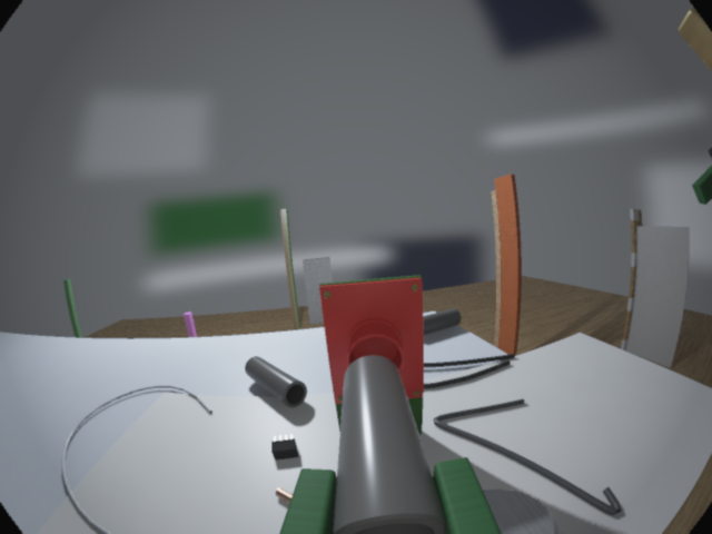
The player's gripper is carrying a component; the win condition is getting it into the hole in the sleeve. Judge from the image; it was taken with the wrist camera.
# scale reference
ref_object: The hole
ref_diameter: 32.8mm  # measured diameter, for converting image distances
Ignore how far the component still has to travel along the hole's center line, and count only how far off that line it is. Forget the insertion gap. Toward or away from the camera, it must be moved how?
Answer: Toward the camera
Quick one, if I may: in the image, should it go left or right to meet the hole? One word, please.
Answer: right
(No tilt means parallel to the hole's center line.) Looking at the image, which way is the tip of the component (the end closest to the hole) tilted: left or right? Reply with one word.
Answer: left
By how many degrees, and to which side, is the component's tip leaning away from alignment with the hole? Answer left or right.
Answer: 3 degrees, left
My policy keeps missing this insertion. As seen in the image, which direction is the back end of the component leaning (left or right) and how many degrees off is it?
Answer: Right, 3 degrees
